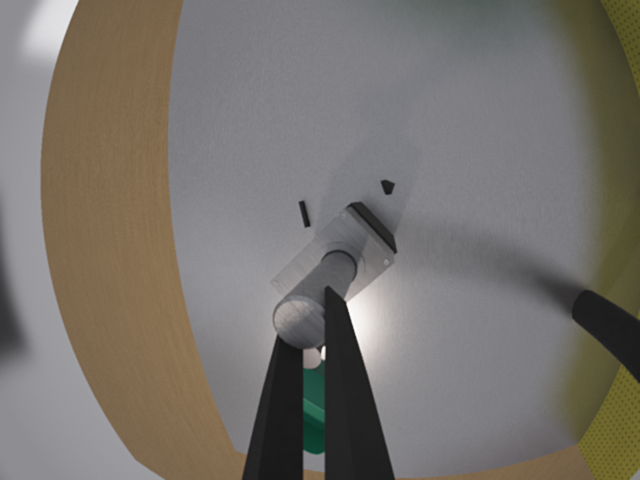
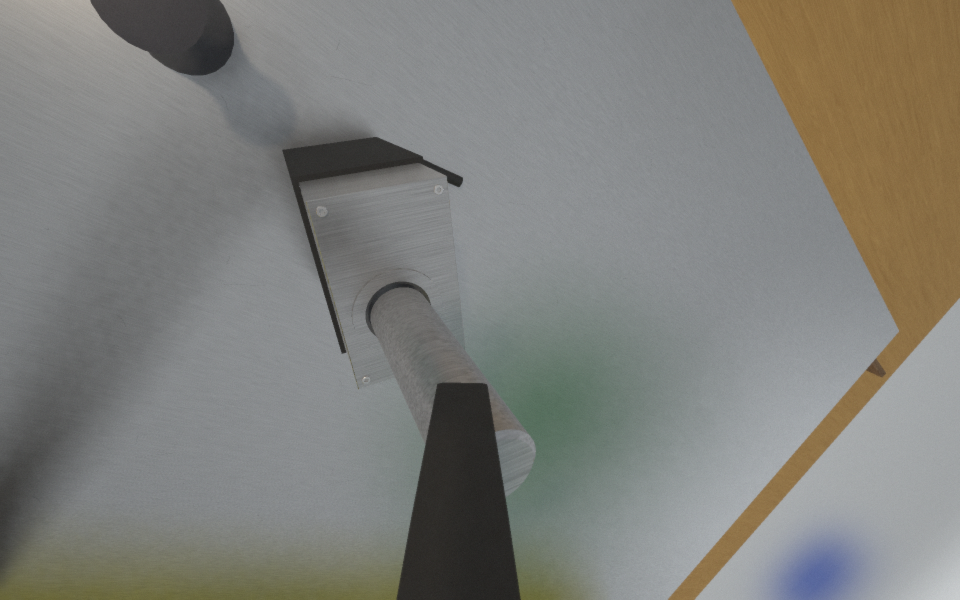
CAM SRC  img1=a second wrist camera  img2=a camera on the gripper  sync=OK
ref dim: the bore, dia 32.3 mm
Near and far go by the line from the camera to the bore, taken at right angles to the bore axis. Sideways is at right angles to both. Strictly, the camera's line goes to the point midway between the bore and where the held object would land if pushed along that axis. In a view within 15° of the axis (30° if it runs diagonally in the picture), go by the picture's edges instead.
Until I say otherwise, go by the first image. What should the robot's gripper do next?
It's lined up and straight, so push it straight in.
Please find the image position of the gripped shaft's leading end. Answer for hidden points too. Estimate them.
(338, 268)
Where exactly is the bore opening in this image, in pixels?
(338, 268)
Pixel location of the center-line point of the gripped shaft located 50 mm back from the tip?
(326, 286)
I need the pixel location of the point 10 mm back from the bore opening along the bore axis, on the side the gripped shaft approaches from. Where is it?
(336, 271)
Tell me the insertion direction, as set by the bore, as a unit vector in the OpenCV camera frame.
[0.25, -0.16, 0.96]
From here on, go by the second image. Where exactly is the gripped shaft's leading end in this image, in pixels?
(399, 313)
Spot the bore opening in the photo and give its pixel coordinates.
(399, 312)
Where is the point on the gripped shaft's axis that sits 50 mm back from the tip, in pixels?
(429, 363)
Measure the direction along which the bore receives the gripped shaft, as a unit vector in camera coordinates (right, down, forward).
[-0.40, -0.43, 0.81]
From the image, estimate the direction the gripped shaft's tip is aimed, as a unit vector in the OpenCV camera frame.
[-0.40, -0.44, 0.80]
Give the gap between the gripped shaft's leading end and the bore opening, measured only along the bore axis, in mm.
1 mm
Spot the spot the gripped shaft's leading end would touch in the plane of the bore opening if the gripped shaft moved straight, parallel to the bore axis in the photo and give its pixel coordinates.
(399, 312)
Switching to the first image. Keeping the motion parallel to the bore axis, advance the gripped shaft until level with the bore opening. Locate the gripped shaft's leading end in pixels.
(338, 268)
